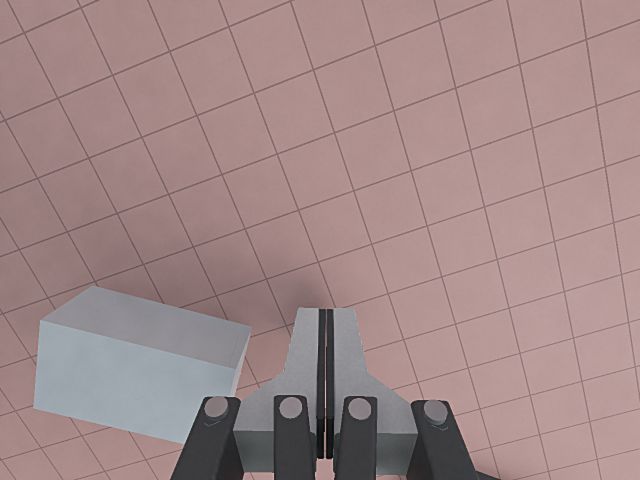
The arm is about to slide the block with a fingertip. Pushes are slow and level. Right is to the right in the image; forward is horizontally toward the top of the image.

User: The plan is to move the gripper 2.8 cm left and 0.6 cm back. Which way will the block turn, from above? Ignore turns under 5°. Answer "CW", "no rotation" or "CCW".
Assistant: no rotation

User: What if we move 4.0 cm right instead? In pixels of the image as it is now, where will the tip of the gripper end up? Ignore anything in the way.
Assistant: [469, 331]

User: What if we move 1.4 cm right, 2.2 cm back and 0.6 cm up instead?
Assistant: [375, 410]

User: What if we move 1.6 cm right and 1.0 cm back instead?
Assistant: [381, 362]
